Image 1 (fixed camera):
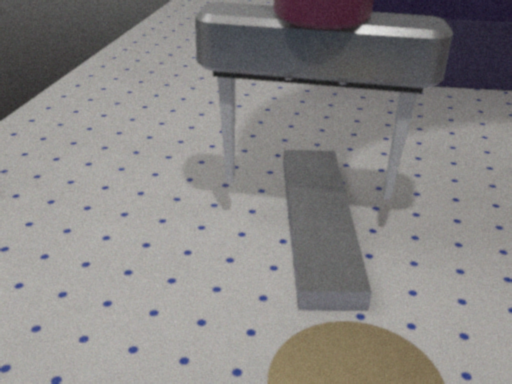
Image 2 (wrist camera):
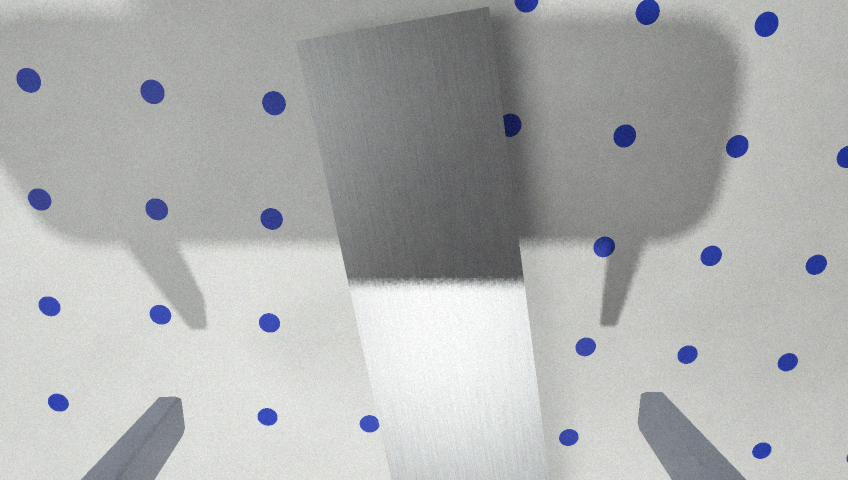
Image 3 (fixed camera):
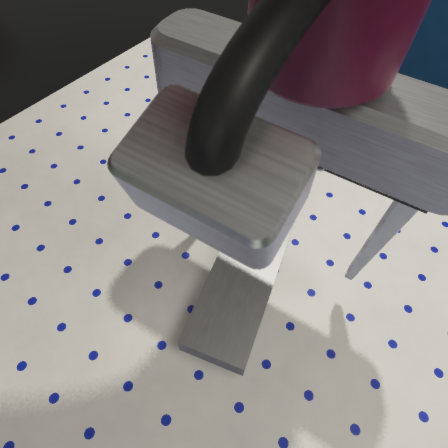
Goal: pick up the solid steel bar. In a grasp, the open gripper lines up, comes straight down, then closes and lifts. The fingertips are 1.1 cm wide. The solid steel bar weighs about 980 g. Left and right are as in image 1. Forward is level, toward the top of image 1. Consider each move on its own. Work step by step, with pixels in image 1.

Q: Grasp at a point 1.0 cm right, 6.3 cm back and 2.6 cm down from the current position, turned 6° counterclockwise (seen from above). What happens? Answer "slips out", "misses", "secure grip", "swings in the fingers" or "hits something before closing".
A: Open fingertips: (244, 267) and (409, 275)
Their height above the table: 0.7 cm
Way in: clear.
The fingers overlap it by 0.9 cm from their tips.
Width at the pads: 4.4 cm
Once gripped, the pads press on it head-on.
Weight: about 980 g
Center of mass: (319, 217), 6.1 cm horizontally from the middle of where it's gripped
That's more twist than the pads can resist.
Answer: swings in the fingers

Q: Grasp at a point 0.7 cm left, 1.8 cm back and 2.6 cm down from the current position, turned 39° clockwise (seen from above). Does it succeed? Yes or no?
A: Open fingertips: (246, 199) and (354, 267)
Their height above the table: 0.6 cm
Way in: a finger hits the solid steel bar at (352, 260).
Answer: No

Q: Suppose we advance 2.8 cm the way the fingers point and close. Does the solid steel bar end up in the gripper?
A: Open fingertips: (233, 211) and (378, 227)
Their height above the table: 0.4 cm
Way in: clear.
The fingers overlap it by 1.1 cm from their tips.
Width at the pads: 4.5 cm
Once gripped, the pads press on it about 10° from head-on.
Weight: about 980 g
Center of mass: (319, 217), 0.1 cm horizontally from the middle of where it's gripped
The pads can hold that.
Answer: Yes.

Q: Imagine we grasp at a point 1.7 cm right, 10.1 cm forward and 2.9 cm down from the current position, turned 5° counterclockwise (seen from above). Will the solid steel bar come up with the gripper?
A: Open fingertips: (255, 152) and (377, 158)
Their height above the table: 0.3 cm
Way in: clear.
Between the pads: nothing. They close 0.7 cm to the side of it.
Answer: No.

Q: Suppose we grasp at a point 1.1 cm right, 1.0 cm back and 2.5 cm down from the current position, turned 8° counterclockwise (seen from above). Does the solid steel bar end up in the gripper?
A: Open fingertips: (246, 221) and (394, 225)
Their height above the table: 0.7 cm
Way in: clear.
The fingers overlap it by 0.8 cm from their tips.
Width at the pads: 4.4 cm
Once gripped, the pads press on it head-on.
Weight: about 980 g
Center of mass: (319, 217), 0.7 cm horizontally from the middle of where it's gripped
The pads can hold that.
Answer: Yes

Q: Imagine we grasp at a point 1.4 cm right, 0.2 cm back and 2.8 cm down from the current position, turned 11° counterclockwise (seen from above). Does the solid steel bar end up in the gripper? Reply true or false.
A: Open fingertips: (251, 220) and (395, 220)
Their height above the table: 0.5 cm
Way in: clear.
The fingers overlap it by 1.1 cm from their tips.
Width at the pads: 4.4 cm
Once gripped, the pads press on it head-on.
Weight: about 980 g
Center of mass: (319, 217), 0.1 cm horizontally from the middle of where it's gripped
The pads can hold that.
Answer: true
